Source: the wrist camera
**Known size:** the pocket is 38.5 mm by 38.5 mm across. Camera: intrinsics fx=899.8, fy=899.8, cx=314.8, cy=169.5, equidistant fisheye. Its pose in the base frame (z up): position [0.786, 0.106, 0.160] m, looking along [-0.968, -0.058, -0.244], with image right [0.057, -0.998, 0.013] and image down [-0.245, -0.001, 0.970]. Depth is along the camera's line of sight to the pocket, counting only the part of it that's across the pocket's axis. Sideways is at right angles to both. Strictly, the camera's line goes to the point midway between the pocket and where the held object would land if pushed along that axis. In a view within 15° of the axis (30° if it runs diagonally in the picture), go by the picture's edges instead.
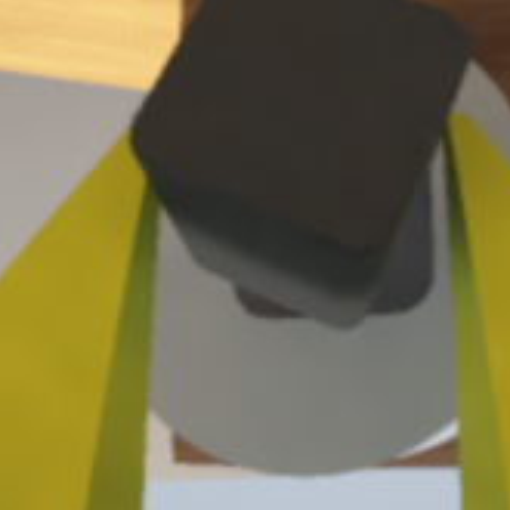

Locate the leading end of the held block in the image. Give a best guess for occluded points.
[308, 215]
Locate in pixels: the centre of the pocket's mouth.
[329, 212]
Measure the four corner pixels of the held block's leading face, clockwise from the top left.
[266, 106], [424, 173], [353, 332], [189, 257]
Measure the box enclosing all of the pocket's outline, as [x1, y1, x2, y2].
[232, 101, 436, 320]
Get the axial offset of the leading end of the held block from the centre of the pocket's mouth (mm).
12.1 mm
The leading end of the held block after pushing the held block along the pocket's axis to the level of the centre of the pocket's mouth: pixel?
[329, 227]
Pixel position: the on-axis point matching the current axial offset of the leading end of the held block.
[307, 199]
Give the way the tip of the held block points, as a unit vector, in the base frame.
[-1.00, -0.06, 0.08]
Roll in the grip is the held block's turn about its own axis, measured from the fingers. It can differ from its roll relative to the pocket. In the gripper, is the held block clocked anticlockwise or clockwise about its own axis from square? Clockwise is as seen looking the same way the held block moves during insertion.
clockwise
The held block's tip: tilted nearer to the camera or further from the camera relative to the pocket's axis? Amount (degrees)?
further, 13°
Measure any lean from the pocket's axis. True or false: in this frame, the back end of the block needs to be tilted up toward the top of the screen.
False
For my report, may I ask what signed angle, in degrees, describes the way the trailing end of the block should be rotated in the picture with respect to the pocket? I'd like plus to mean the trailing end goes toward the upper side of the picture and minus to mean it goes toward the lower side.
-14°
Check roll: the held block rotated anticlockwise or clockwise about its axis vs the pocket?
clockwise
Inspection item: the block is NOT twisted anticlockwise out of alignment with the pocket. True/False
True
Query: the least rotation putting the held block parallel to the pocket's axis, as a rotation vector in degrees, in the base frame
[2, -4, 19]
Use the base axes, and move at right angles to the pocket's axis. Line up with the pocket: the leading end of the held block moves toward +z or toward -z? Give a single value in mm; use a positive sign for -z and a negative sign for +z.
2.8
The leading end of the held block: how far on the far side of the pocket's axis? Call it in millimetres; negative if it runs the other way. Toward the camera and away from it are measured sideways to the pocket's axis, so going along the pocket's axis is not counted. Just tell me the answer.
-1.5
